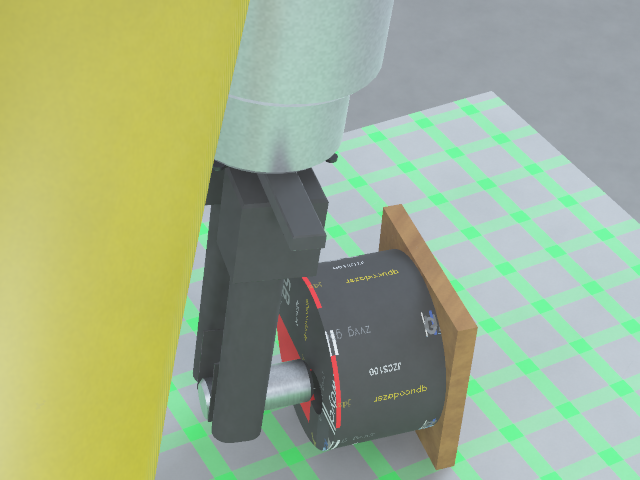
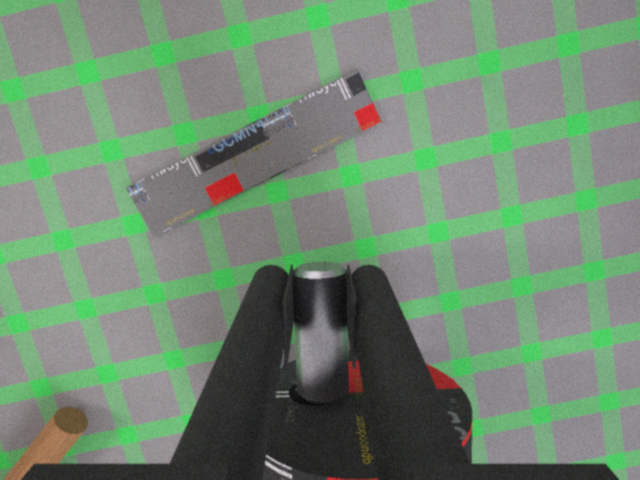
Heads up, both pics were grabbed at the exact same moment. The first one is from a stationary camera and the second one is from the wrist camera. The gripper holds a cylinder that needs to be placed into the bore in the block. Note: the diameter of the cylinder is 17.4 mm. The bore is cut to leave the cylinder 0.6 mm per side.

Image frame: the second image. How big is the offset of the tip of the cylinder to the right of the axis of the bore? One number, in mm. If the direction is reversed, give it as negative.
2.8

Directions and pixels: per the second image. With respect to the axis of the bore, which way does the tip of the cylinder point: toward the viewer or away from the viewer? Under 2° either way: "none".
none

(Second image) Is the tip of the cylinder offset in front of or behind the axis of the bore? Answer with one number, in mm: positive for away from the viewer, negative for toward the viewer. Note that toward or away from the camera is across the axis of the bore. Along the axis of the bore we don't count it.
-5.0

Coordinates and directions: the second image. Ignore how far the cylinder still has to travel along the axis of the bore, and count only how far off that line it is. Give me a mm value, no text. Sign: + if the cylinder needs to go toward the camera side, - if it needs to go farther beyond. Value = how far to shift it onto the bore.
-5.0
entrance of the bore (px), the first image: x=314, y=391
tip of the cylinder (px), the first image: x=308, y=379
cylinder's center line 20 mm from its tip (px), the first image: x=260, y=389
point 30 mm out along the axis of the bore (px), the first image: x=242, y=407
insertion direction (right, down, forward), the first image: [0.94, -0.17, 0.29]
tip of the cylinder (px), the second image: x=323, y=392
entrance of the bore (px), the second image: x=315, y=391
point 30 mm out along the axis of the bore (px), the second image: x=311, y=308
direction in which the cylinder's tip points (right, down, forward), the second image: [0.03, 0.99, 0.17]
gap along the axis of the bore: 2.1 mm
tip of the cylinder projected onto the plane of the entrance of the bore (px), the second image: x=323, y=398
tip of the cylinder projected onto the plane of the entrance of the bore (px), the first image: x=312, y=378
